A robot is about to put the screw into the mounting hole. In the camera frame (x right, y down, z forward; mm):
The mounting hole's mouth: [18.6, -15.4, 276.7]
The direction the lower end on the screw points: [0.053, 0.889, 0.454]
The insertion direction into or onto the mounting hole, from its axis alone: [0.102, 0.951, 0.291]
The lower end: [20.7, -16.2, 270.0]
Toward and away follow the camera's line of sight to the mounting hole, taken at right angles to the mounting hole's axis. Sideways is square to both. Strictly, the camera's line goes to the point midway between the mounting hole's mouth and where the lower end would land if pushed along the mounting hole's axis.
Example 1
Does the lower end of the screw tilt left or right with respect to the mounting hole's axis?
Left
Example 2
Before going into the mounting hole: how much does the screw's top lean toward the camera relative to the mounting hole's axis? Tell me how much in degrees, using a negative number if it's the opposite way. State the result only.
10
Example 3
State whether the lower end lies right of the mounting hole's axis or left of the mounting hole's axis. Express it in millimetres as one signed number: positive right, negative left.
3
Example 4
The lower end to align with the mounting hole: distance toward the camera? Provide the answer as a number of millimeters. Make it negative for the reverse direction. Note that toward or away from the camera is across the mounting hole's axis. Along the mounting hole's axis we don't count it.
-6
